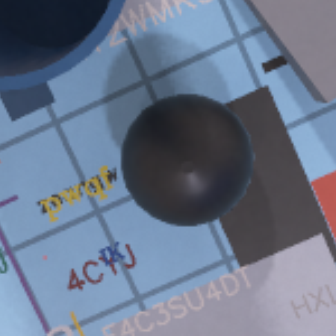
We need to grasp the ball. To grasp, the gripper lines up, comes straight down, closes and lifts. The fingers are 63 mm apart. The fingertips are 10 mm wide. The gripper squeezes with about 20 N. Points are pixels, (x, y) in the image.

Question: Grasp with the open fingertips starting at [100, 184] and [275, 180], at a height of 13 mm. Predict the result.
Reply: It's held firmly, and lifts cleanly.
